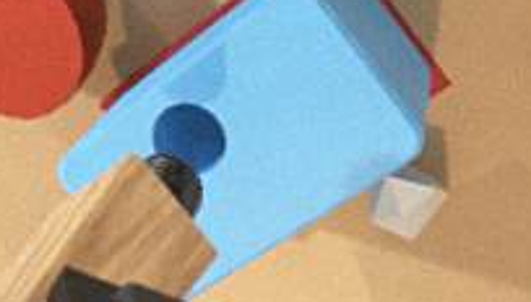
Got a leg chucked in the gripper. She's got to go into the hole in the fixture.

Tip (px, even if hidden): (167, 187)
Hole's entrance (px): (188, 139)
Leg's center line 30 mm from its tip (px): (115, 256)
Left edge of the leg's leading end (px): (134, 181)
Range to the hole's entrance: 22.6 cm
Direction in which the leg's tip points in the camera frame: [0.41, -0.47, 0.78]
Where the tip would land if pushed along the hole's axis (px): (193, 150)

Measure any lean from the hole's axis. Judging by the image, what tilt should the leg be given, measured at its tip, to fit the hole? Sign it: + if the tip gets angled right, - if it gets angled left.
-2°

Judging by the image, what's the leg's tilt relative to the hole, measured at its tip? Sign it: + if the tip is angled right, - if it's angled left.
2°

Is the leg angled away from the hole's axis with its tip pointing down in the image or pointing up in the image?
Up

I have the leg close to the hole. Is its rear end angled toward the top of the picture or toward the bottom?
Bottom

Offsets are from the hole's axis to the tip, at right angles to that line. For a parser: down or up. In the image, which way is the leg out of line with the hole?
down

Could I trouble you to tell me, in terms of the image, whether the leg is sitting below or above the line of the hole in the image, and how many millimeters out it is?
Below, 2 mm
